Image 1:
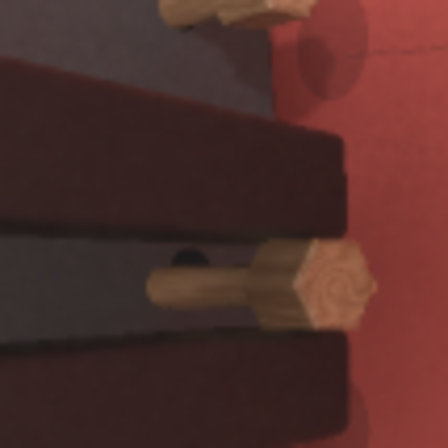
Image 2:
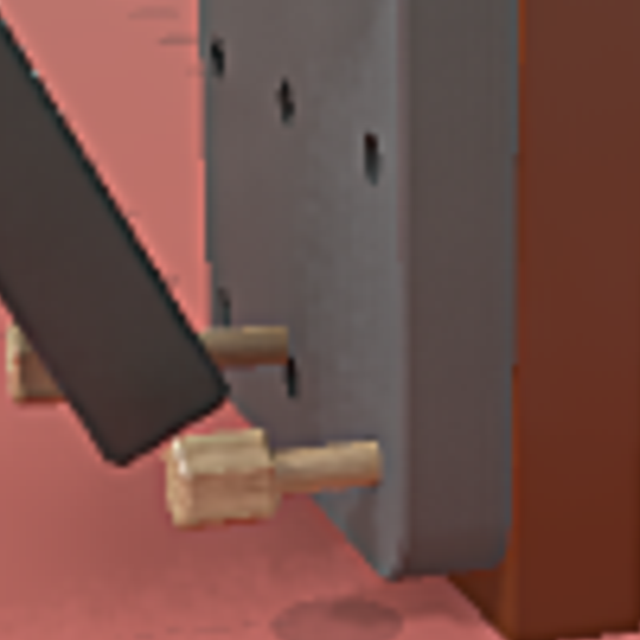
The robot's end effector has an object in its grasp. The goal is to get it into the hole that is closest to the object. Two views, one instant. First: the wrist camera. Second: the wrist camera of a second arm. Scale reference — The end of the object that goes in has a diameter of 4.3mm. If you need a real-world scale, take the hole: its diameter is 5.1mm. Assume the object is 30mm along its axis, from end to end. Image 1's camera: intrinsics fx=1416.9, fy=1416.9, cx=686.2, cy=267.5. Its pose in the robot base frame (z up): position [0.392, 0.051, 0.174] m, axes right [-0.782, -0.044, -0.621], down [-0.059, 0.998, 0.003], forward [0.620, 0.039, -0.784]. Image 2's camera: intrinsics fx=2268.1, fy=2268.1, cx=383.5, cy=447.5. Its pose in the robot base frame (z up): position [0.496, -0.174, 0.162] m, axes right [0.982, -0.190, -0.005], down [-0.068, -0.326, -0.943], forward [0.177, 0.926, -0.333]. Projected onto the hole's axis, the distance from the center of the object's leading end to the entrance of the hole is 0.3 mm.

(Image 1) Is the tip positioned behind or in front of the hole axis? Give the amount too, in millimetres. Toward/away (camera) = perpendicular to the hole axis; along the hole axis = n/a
In front, 3 mm

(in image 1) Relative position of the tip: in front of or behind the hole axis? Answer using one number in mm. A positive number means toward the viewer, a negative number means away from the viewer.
3

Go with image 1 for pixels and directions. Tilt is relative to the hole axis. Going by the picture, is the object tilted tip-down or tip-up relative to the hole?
tip-up

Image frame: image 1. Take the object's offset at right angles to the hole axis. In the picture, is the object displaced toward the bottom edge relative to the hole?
Yes

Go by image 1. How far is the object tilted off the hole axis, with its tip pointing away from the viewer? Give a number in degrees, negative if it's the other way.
1
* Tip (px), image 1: (165, 286)
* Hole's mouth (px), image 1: (191, 271)
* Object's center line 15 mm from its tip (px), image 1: (247, 285)
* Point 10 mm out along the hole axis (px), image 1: (245, 264)
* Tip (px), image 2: (284, 344)
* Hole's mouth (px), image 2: (291, 377)
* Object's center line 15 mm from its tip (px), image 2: (148, 354)
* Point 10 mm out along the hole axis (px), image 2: (202, 387)
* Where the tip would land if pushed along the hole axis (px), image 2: (286, 344)
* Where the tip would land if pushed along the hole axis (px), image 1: (163, 287)
